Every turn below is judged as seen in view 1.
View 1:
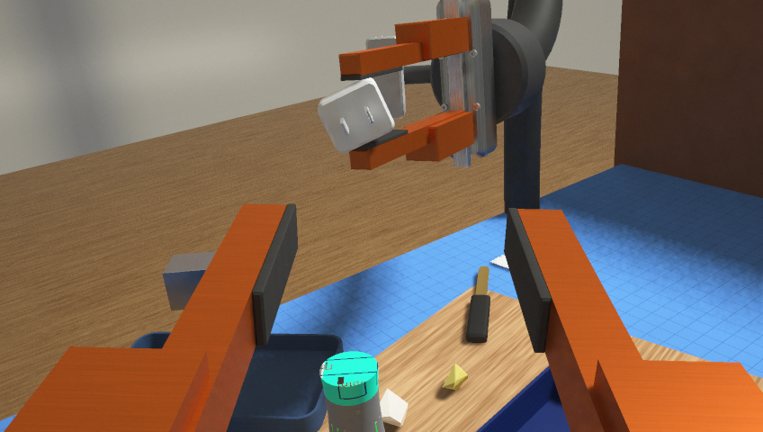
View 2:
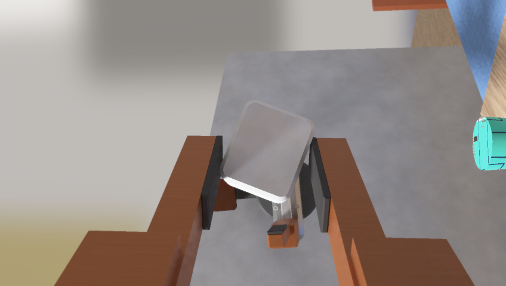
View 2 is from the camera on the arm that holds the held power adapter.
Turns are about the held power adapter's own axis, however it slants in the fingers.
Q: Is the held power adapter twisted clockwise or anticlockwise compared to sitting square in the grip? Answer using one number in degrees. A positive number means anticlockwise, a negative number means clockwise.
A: +20

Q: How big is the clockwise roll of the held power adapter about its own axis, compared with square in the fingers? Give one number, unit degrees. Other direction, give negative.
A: -20
